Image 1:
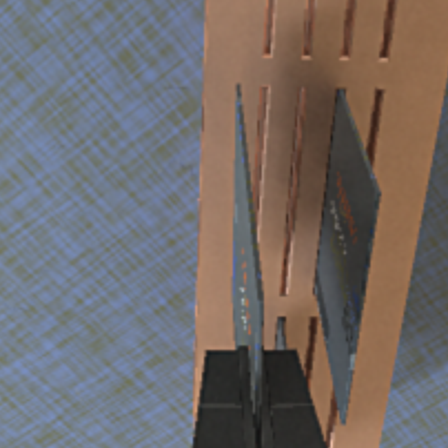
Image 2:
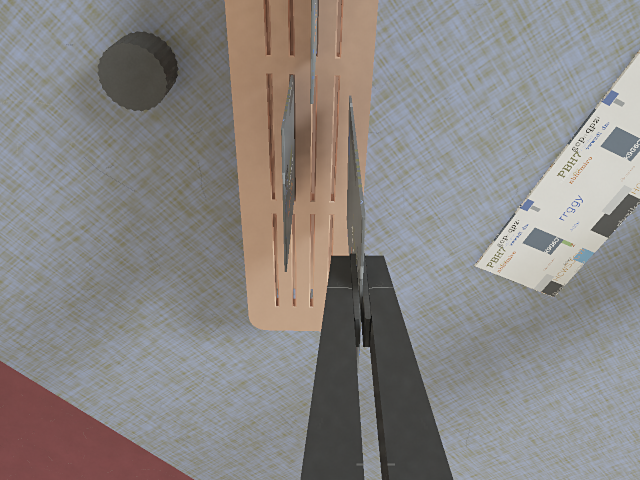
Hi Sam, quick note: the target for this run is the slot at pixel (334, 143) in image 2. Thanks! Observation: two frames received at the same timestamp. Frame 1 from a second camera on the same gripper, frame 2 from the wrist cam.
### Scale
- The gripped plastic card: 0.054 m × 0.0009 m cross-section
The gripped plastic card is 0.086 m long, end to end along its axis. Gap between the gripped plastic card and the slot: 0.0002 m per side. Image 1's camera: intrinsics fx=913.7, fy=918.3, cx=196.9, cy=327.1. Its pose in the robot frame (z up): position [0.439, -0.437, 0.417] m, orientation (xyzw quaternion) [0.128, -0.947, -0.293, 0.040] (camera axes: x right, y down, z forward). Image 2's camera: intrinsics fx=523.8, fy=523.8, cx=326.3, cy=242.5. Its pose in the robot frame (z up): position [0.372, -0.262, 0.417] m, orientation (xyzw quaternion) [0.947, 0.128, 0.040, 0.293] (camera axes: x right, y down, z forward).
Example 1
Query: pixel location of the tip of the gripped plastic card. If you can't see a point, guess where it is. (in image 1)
(235, 197)

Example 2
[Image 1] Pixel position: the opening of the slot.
(257, 197)

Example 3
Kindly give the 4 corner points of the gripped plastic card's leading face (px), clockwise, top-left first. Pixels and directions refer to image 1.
(235, 89), (239, 89), (235, 291), (231, 291)

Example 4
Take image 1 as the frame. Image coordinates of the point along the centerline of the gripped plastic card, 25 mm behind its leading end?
(239, 251)

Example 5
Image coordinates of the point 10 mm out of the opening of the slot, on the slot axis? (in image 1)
(259, 217)

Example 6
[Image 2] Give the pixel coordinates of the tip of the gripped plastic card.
(348, 161)

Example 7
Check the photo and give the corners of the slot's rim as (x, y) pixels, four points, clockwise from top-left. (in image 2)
(335, 79), (338, 79), (333, 199), (331, 199)

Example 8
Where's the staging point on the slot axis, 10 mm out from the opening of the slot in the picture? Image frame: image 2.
(334, 154)

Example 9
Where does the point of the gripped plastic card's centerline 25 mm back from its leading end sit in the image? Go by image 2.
(351, 192)

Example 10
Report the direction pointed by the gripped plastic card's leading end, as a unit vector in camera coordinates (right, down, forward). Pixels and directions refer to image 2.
[0.00, -0.57, 0.82]

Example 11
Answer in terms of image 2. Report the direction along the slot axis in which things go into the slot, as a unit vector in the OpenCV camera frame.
[0.00, -0.57, 0.82]

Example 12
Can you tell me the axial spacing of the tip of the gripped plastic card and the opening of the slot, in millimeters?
8

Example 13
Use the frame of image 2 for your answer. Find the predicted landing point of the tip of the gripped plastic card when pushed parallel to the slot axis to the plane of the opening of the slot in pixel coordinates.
(348, 152)

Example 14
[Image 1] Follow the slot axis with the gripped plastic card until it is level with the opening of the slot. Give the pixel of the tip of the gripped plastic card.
(234, 182)

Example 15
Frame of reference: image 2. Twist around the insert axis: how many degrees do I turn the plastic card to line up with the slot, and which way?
2°, clockwise

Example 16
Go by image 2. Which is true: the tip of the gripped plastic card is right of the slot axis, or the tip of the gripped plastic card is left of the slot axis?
right

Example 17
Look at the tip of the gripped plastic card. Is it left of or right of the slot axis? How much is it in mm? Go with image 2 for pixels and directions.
5 mm right

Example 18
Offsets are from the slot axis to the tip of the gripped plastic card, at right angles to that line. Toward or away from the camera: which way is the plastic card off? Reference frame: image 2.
Away from the camera

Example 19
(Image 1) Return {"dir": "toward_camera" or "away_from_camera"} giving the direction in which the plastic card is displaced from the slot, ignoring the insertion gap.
{"dir": "toward_camera"}

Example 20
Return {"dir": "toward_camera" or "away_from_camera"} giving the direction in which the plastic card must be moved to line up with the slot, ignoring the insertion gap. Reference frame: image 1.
{"dir": "away_from_camera"}
